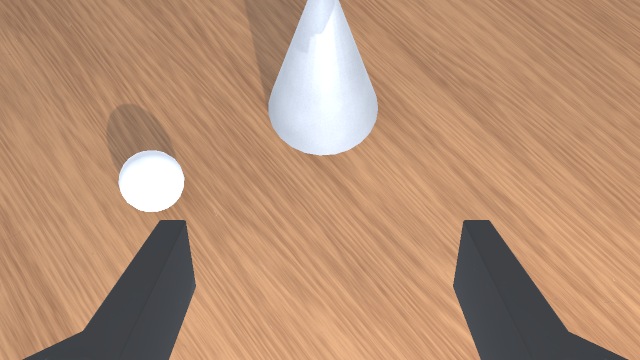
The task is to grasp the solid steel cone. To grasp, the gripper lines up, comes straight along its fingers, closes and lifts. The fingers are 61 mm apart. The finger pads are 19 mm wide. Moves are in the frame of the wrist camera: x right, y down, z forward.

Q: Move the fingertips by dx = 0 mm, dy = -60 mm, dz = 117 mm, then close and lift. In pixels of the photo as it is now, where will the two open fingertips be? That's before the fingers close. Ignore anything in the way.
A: (258, 90) and (386, 90)

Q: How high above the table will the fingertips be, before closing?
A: 41 mm

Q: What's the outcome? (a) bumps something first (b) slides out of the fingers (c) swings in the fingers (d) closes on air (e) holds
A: b
